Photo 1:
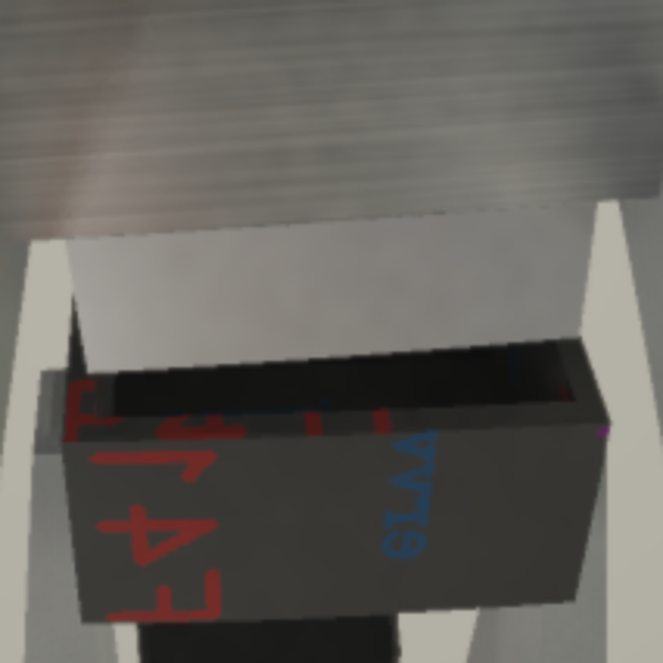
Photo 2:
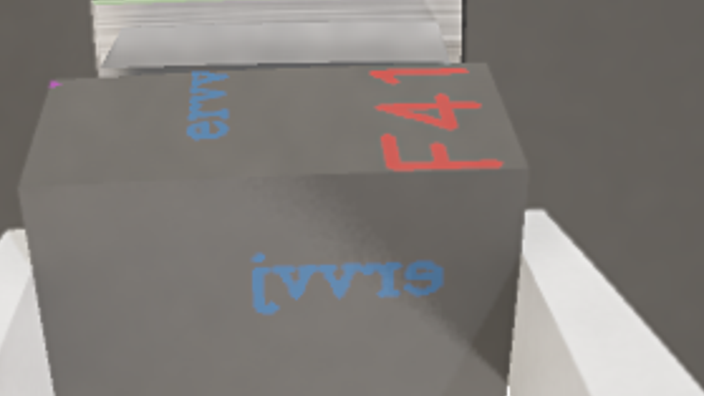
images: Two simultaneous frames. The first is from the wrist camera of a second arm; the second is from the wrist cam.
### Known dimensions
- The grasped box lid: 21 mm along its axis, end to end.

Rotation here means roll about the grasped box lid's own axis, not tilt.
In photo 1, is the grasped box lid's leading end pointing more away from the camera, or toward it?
Toward
